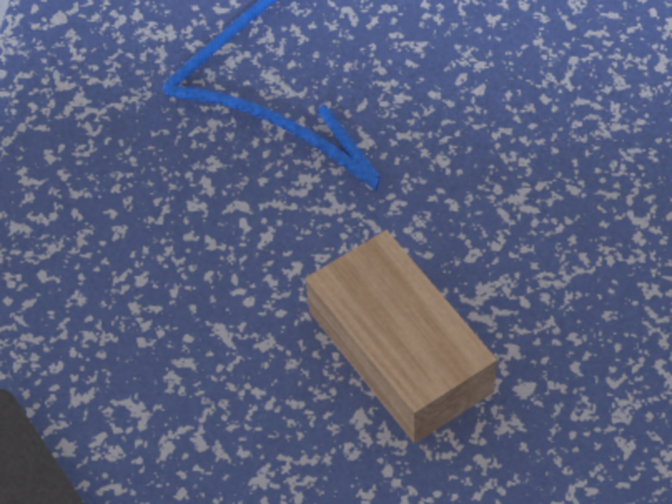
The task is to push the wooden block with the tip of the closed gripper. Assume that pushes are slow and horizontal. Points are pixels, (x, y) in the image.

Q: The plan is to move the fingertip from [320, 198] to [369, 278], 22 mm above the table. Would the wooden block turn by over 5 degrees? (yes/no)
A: no
